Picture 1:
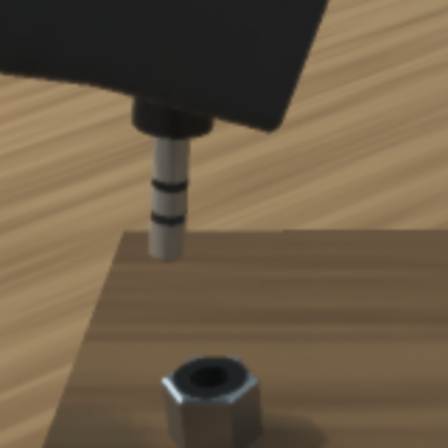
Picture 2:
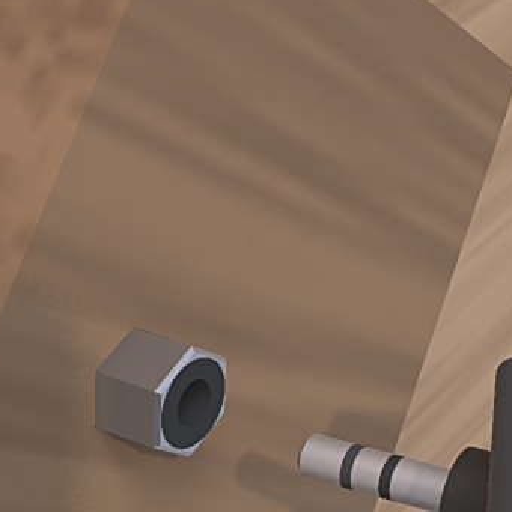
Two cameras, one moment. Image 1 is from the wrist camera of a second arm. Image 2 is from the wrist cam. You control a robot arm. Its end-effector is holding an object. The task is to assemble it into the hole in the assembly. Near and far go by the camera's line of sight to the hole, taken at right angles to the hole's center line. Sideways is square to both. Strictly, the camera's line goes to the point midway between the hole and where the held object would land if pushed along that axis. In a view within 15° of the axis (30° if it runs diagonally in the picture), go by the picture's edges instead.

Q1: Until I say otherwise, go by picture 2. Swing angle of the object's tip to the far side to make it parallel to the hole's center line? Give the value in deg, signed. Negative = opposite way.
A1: 8
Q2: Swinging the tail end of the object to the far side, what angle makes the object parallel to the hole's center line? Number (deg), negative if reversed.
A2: -8
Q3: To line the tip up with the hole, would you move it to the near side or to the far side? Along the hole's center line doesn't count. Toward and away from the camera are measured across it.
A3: far side
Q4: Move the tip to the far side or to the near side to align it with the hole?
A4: far side
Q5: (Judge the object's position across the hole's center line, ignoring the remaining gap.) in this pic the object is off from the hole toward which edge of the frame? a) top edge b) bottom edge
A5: b
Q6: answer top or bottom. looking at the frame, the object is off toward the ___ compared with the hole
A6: bottom
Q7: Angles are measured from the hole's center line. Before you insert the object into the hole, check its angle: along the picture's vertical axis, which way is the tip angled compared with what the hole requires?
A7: Down
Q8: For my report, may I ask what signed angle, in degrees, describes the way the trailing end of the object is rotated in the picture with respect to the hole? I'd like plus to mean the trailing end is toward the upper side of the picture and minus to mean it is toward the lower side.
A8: +3°
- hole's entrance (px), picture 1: (210, 377)
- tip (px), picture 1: (166, 257)
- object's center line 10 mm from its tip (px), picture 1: (171, 163)
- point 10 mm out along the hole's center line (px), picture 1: (201, 294)
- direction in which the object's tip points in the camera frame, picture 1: [-0.08, 0.84, 0.54]
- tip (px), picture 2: (305, 453)
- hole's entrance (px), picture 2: (193, 403)
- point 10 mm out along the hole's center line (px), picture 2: (283, 433)
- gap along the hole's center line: 14.8 mm
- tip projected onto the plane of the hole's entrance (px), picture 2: (169, 406)
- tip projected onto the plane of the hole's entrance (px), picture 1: (180, 381)
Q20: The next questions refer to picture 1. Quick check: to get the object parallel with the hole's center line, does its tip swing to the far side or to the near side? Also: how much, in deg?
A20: 1 degree to the far side
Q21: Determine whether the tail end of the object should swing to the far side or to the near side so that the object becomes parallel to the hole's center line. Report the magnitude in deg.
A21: 1 degree to the near side
